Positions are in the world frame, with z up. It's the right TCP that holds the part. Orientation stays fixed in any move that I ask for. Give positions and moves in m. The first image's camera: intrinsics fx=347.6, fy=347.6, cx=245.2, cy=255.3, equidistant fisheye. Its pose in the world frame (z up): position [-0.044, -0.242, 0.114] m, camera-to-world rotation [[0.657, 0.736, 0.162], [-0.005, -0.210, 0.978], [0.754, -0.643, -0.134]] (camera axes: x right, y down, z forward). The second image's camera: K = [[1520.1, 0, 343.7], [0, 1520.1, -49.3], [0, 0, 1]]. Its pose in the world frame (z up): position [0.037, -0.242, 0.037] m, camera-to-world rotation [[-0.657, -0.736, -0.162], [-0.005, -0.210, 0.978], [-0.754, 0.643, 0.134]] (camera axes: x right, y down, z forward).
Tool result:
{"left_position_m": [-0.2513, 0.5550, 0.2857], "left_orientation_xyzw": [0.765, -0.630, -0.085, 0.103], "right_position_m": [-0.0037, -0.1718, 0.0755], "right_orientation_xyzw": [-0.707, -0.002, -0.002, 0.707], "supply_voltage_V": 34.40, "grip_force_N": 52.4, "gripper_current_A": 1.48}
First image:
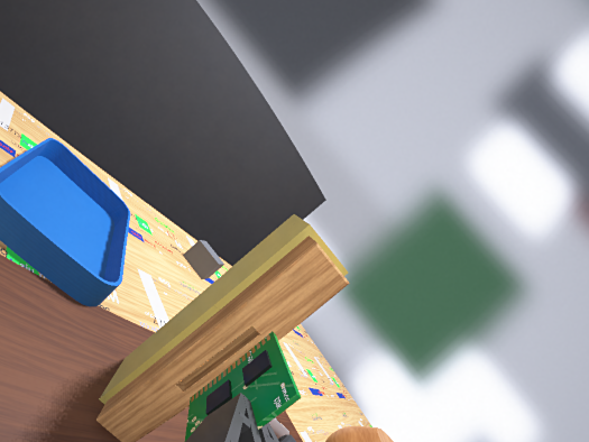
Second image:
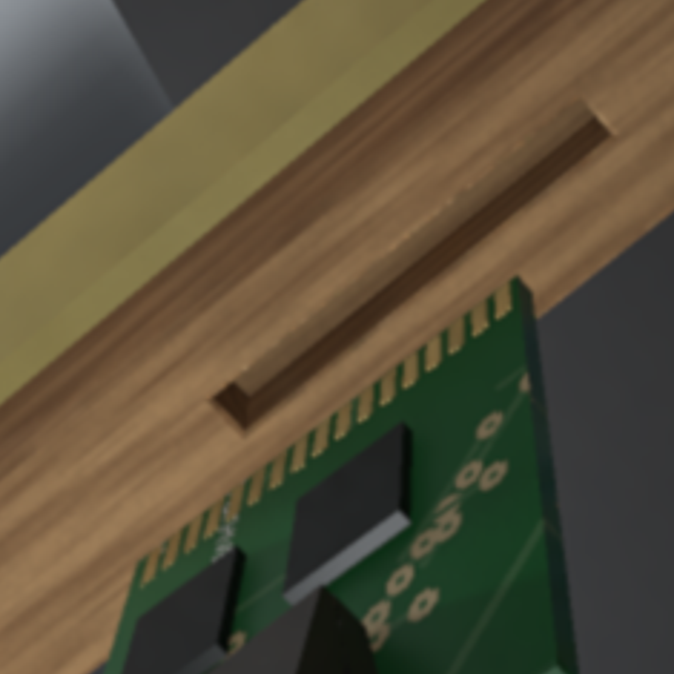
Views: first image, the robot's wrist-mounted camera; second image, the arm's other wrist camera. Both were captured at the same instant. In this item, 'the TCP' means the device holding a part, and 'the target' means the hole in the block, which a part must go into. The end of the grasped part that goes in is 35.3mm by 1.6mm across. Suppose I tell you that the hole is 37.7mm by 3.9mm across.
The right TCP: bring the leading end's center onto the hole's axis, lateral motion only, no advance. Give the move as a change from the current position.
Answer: [0.0003, 0.0000, -0.0084]
